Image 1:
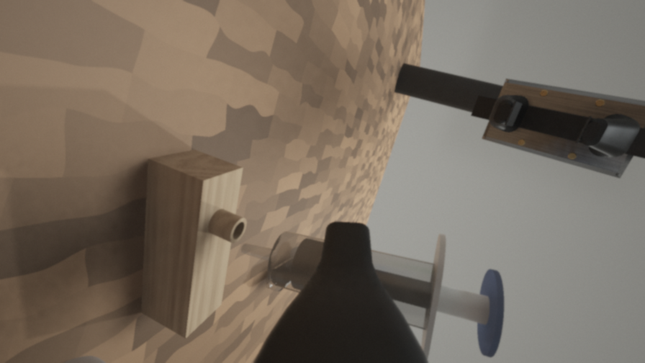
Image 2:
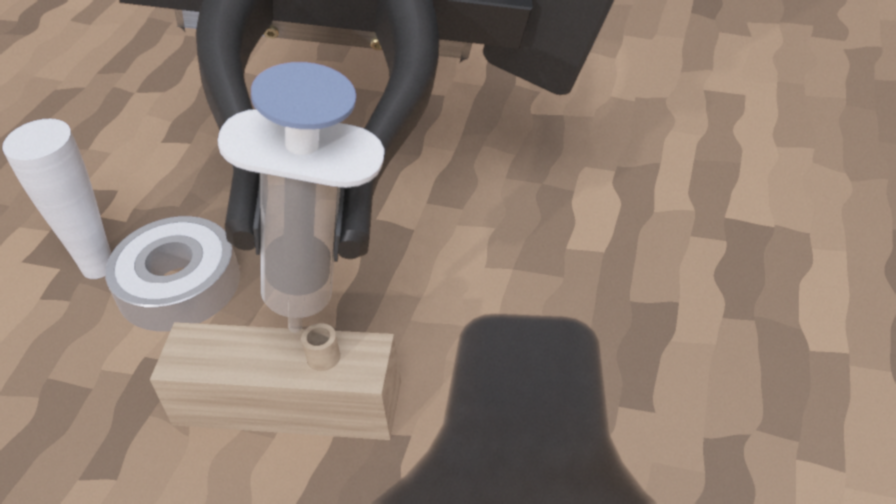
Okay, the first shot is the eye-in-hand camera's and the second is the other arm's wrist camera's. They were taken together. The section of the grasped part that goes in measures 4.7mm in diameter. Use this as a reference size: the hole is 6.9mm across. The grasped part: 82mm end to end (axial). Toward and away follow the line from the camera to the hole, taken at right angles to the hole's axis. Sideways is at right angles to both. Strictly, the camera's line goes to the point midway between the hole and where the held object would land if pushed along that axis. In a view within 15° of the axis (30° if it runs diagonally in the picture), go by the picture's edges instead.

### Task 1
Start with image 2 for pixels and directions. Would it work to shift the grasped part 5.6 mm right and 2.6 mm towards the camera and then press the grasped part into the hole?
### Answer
No. Swing the grasped part's rear end 11 degrees left and 4 degrees away from the camera, pivoting on its leading end. Then make that move, and guide it straight in.
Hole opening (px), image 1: [238, 230]
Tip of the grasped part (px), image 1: [244, 248]
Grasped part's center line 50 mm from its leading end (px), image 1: [377, 282]
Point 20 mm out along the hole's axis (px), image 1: [286, 251]
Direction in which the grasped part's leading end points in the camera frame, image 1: [-0.93, -0.14, 0.33]
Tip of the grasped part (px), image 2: [295, 327]
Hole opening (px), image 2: [318, 336]
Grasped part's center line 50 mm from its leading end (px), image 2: [300, 199]
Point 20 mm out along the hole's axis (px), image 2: [306, 289]
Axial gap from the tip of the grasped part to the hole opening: 3.5 mm
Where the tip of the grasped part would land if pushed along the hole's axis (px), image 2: [297, 335]
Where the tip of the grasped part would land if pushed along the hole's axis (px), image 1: [236, 244]
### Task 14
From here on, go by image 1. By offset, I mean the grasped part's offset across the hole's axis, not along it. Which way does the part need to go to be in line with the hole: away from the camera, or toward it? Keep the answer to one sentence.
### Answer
It needs to go toward the camera.
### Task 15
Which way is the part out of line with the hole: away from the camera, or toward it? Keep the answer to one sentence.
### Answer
It is out of line away from the camera.
